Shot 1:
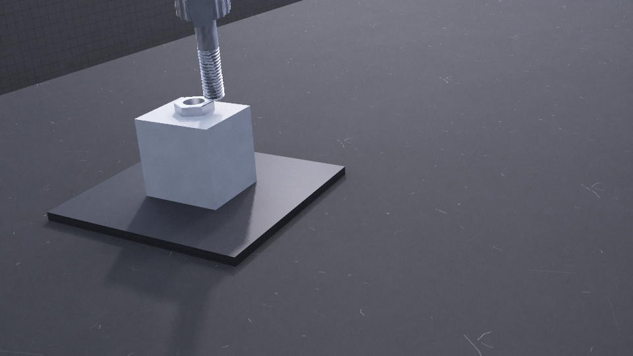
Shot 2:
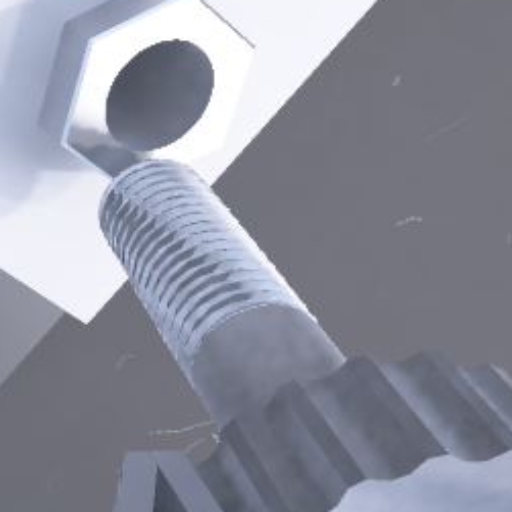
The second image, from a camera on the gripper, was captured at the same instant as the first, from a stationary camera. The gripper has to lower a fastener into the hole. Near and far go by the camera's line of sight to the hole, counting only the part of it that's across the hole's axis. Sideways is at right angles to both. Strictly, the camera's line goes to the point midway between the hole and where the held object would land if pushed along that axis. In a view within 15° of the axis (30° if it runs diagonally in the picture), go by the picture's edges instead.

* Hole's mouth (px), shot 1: (193, 101)
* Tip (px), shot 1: (214, 95)
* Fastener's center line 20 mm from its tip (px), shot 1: (210, 64)
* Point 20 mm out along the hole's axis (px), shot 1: (189, 67)
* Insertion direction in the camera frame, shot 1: [0.05, 0.91, 0.40]
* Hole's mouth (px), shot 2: (159, 96)
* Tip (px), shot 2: (151, 205)
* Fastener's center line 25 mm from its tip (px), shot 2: (233, 326)
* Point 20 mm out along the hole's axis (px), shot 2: (275, 177)
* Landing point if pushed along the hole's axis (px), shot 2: (140, 197)
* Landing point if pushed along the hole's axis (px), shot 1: (214, 99)
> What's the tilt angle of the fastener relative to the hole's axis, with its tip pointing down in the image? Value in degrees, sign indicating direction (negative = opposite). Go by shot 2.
-8
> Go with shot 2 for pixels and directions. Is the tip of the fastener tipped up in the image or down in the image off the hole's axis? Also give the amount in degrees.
8° up
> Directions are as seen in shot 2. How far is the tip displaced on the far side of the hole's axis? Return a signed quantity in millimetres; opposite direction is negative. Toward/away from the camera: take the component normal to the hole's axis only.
+7.1
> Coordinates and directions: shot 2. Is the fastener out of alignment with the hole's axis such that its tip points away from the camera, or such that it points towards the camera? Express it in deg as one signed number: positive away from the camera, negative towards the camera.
+11
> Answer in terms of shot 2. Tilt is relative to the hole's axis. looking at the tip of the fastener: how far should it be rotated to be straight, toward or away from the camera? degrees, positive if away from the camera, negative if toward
-11°
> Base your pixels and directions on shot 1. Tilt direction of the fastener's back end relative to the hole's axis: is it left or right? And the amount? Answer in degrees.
1° left
